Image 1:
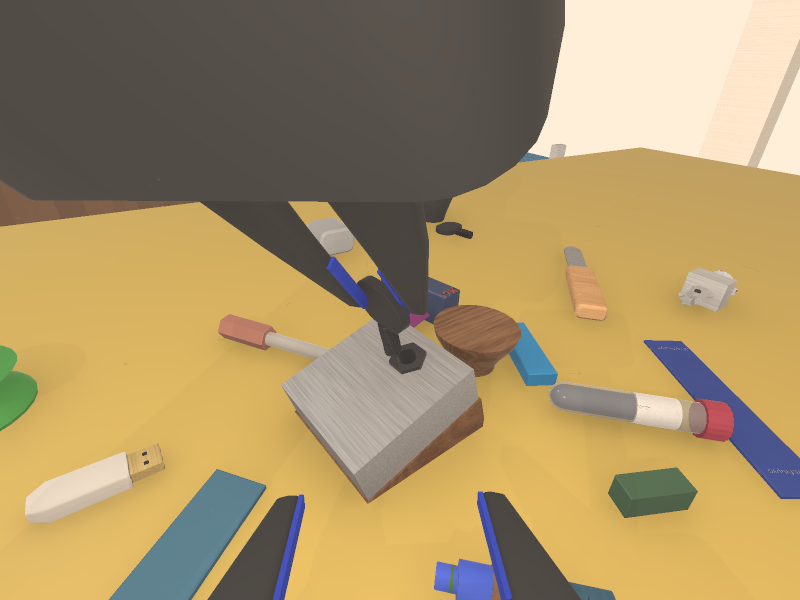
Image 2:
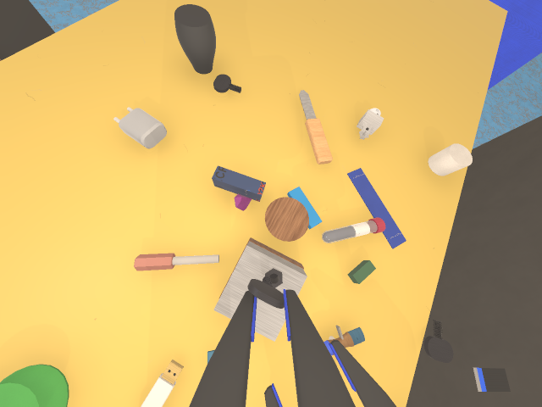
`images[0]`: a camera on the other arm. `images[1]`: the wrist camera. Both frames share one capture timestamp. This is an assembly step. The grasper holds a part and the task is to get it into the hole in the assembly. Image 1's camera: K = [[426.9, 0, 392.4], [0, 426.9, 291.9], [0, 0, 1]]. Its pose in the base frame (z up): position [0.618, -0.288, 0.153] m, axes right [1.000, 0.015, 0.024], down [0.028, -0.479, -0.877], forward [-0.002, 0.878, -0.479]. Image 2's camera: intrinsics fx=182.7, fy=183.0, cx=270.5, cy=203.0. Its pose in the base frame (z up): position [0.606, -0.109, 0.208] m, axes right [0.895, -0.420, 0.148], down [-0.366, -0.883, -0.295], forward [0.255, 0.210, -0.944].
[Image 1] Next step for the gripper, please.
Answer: Tilt the part's back end 3° to the left, pivoting on its tip. Move the part 5.2 mm to the right and 3.2 mm nearer to the camera. Then slide it straight in.
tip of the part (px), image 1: [393, 350]
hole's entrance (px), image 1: [407, 356]
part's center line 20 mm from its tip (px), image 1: [385, 317]
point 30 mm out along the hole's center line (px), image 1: [392, 307]
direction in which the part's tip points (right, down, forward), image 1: [0.17, 0.79, 0.59]
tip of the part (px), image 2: [266, 280]
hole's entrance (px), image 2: [273, 278]
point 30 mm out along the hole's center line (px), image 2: [275, 294]
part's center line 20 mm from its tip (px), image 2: [267, 289]
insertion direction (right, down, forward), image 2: [-0.01, 0.03, 1.00]
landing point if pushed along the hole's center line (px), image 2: [266, 279]
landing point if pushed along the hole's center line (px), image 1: [394, 354]
